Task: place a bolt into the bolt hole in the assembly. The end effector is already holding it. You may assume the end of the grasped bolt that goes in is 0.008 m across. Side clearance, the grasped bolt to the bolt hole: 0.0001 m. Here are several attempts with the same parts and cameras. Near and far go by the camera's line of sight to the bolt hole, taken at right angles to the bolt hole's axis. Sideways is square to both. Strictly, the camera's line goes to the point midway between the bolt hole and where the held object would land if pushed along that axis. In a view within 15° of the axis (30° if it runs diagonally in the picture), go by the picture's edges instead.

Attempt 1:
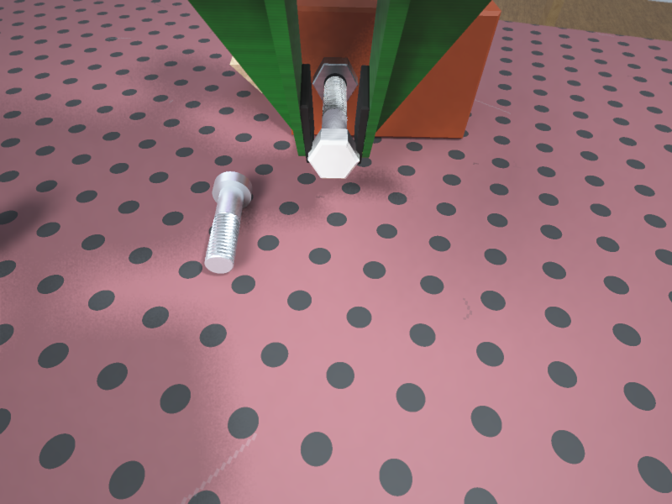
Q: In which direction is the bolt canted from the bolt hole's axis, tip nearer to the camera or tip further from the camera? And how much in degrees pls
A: 0.0 degrees
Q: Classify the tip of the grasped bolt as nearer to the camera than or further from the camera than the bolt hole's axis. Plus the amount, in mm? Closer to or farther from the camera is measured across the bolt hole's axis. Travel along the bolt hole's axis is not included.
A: 0 mm
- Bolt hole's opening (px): (335, 84)
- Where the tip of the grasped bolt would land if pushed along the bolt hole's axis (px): (335, 84)

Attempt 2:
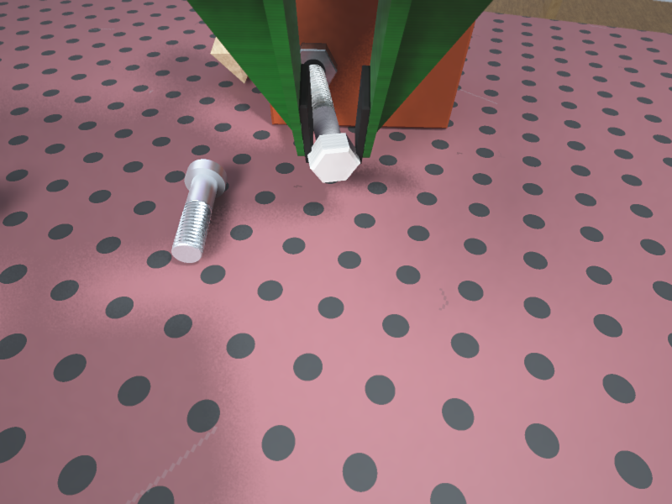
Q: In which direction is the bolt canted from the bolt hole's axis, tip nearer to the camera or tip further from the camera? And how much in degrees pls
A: Nearer, 6.9 degrees
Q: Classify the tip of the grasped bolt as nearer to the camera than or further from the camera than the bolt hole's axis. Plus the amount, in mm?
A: 0 mm
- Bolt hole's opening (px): (313, 71)
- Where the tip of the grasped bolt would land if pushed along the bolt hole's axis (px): (313, 71)

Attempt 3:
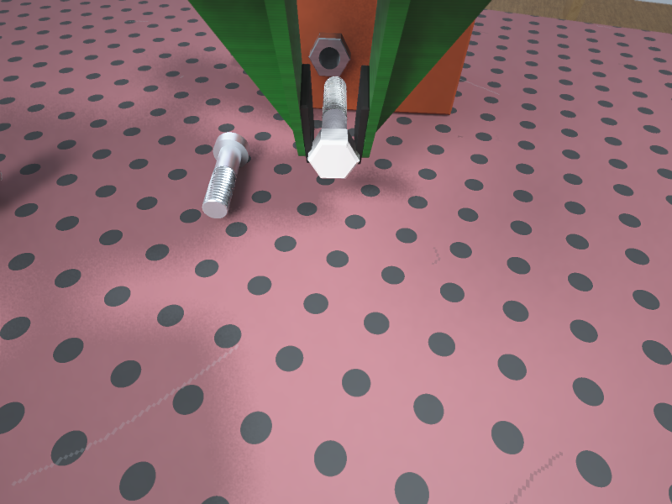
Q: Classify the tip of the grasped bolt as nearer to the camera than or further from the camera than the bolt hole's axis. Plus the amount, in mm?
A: Further, 1 mm
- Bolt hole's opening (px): (329, 58)
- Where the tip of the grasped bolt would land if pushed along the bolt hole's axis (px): (338, 62)

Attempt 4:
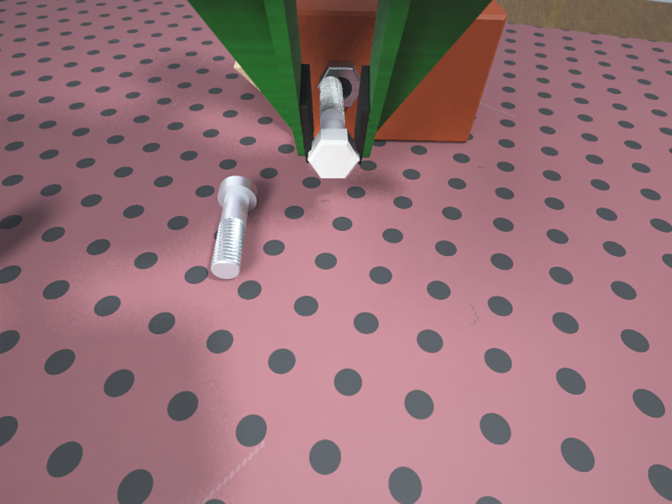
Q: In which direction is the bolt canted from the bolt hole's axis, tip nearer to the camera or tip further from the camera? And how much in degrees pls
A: Further, 0.1 degrees
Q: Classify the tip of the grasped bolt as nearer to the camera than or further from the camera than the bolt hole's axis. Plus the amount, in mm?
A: Nearer, 1 mm
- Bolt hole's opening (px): (340, 88)
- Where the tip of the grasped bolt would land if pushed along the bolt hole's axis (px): (330, 86)

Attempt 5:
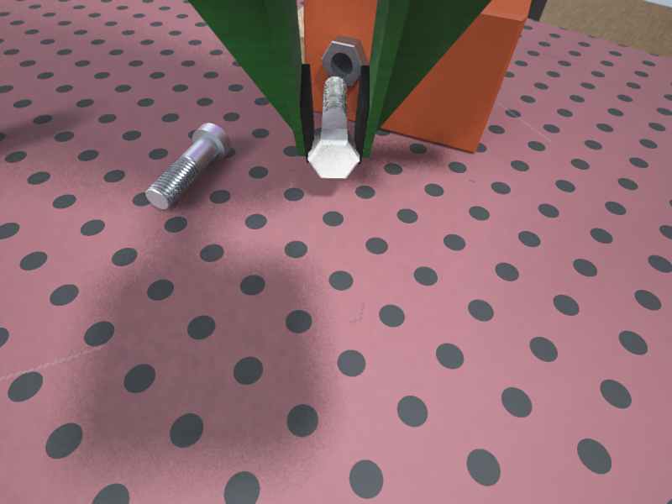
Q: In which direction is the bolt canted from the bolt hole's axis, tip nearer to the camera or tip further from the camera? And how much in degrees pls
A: Further, 14.8 degrees
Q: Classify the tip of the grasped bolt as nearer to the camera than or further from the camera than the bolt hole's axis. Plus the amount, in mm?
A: Further, 4 mm
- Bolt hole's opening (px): (341, 65)
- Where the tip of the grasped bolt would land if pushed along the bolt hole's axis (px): (341, 80)

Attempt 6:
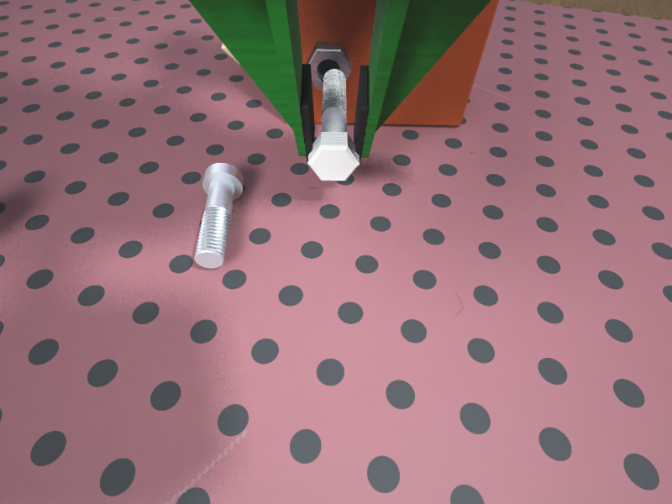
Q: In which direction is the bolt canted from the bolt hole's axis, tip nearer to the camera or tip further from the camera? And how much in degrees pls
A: Nearer, 2.2 degrees
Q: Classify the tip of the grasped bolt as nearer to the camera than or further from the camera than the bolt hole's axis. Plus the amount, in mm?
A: Further, 2 mm
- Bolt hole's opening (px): (328, 71)
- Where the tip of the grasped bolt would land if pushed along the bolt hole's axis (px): (334, 77)
